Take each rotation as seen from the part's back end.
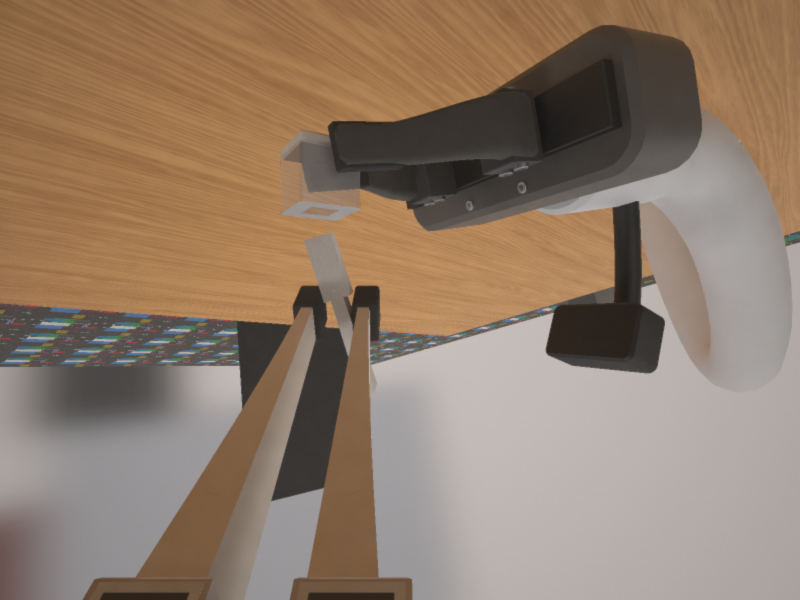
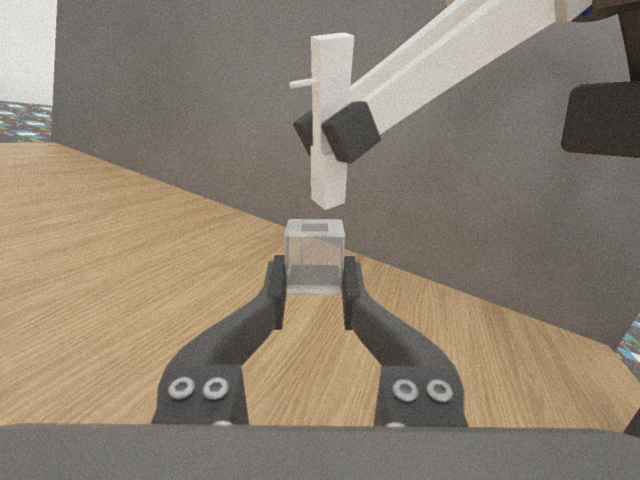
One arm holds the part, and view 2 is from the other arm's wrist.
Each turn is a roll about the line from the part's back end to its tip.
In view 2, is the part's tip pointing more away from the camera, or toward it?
away
